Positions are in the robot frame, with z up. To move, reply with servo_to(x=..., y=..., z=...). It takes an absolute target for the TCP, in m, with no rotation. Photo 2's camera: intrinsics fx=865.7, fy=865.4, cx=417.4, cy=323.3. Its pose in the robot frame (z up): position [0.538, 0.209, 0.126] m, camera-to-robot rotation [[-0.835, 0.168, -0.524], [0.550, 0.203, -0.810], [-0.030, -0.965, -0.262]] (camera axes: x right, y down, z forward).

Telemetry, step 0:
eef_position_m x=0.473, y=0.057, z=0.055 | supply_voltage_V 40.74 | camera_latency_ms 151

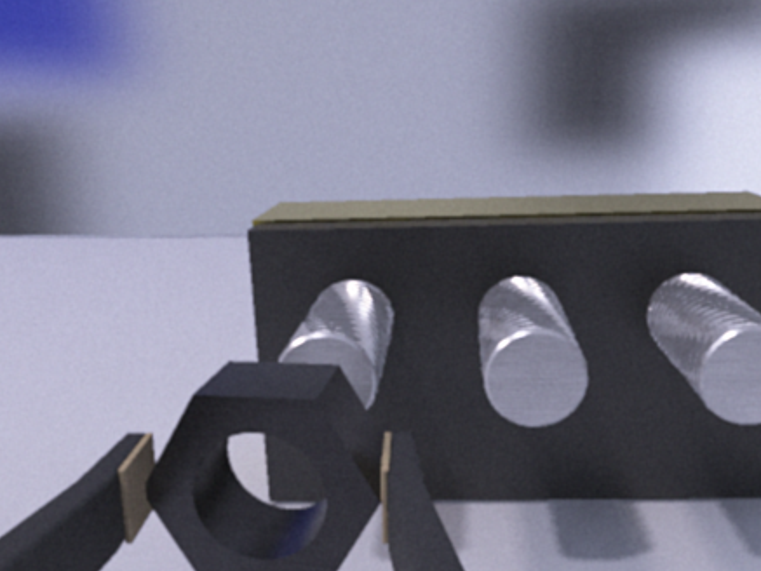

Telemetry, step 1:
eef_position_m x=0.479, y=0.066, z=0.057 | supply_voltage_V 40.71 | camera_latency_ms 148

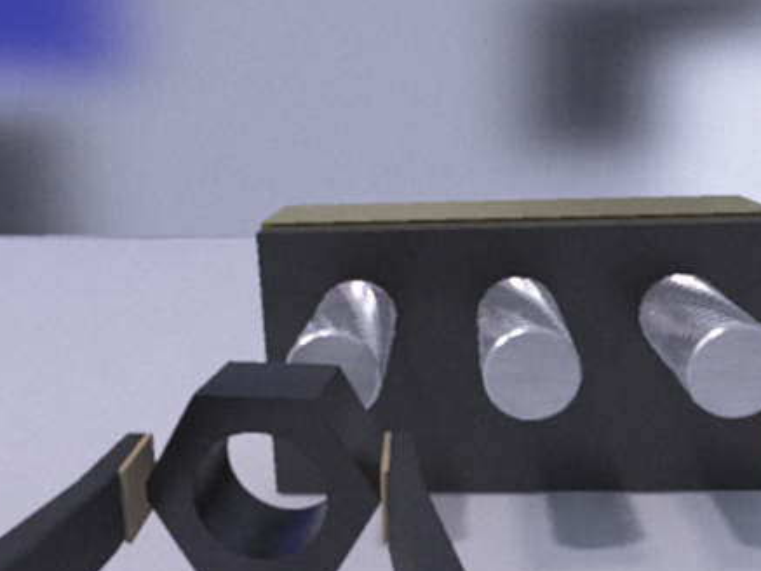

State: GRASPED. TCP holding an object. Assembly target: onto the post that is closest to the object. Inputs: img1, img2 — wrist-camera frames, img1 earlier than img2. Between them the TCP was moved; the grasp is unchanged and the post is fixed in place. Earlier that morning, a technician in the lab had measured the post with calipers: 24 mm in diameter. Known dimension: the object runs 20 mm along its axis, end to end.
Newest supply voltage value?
40.71 V
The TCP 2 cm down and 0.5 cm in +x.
servo_to(x=0.484, y=0.066, z=0.037)
